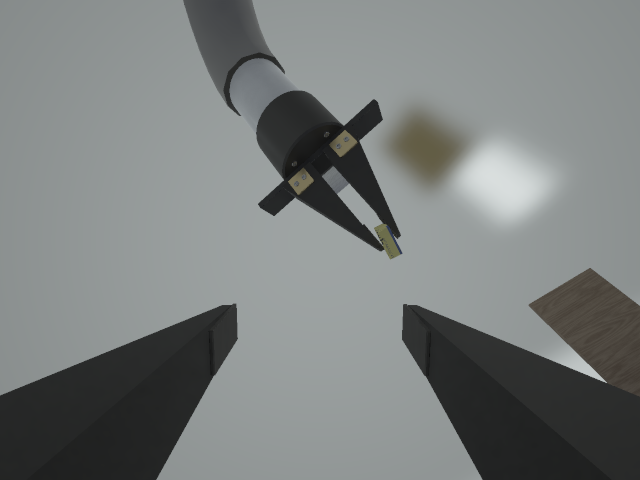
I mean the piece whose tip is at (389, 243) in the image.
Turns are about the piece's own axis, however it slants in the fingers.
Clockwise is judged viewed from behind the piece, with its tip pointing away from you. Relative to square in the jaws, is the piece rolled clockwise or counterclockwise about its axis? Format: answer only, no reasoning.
Counterclockwise
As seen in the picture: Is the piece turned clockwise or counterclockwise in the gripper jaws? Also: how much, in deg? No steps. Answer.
13° clockwise
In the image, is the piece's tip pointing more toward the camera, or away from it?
Toward
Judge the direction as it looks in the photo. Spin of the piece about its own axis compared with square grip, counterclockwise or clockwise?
Clockwise
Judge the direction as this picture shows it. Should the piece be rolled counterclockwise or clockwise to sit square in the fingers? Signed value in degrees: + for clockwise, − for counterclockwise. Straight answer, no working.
-13
